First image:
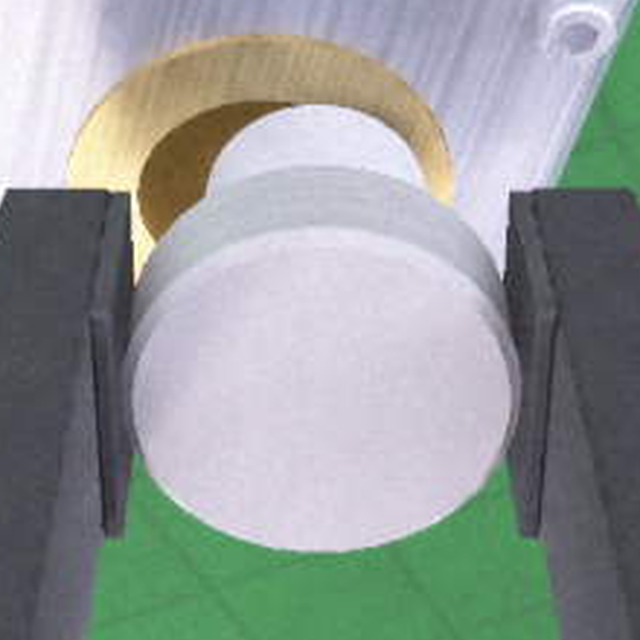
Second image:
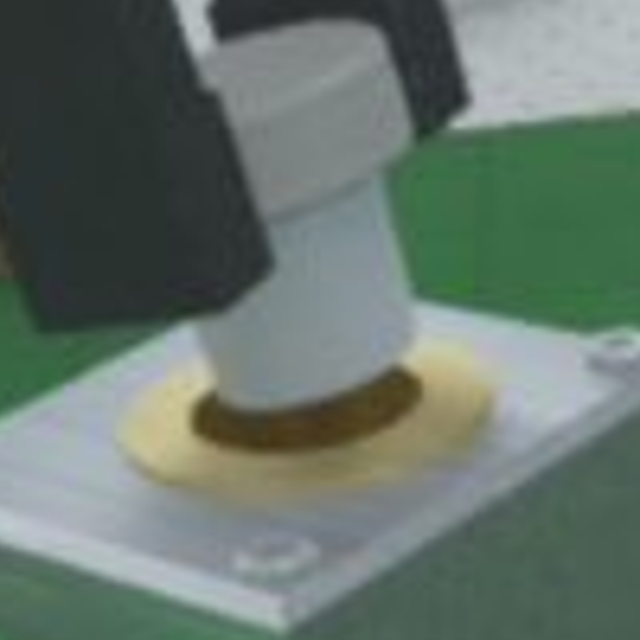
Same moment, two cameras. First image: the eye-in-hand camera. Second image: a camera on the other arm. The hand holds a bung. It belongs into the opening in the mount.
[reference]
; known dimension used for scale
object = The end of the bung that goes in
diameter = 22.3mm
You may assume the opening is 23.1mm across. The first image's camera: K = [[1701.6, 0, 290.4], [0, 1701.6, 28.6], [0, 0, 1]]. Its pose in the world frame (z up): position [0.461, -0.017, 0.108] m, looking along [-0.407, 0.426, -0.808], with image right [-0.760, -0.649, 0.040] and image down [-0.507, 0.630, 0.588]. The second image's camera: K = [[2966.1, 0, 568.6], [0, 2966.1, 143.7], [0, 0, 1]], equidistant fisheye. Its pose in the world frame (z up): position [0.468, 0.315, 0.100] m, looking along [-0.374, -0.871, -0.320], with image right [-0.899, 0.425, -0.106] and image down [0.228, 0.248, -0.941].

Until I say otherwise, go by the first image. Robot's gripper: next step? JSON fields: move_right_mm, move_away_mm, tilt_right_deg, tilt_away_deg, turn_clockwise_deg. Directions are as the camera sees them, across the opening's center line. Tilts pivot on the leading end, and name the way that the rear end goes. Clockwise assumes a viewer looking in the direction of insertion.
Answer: {"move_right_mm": -5.2, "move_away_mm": 0.7, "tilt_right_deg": 2, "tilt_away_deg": 10, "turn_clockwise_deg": 0}
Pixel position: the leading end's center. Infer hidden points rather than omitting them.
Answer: [316, 201]
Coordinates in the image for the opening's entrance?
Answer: [259, 196]
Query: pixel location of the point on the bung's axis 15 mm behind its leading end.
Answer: [318, 294]
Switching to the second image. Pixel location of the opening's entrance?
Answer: [305, 403]
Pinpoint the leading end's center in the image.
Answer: [319, 362]
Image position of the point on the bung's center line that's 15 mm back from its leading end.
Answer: [272, 221]
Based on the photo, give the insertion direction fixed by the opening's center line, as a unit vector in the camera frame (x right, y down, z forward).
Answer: [0.11, 0.94, 0.32]
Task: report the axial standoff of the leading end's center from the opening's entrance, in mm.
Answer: 2
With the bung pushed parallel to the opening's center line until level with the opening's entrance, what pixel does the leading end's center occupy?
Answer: [322, 380]
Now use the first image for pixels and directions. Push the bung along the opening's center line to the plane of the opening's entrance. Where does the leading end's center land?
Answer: [315, 187]
